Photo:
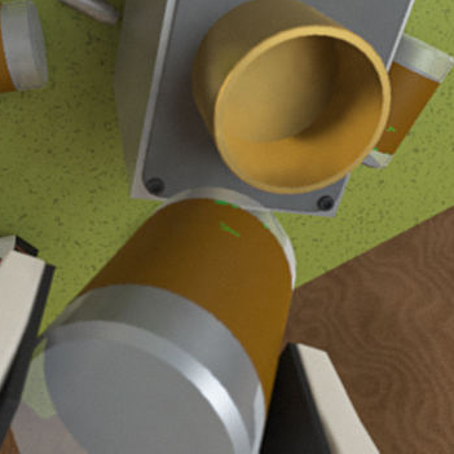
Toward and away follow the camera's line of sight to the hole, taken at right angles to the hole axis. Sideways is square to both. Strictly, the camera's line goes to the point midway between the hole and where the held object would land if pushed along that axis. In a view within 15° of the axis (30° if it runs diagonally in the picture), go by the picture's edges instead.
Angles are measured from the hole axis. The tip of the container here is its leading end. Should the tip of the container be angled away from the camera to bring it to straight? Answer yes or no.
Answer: no
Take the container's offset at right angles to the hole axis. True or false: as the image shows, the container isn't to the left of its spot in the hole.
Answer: False
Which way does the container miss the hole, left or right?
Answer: left
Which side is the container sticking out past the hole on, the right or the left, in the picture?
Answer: left
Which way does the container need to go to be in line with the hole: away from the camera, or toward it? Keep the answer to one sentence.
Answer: It needs to go toward the camera.
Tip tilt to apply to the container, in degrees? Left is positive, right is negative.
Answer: +17°
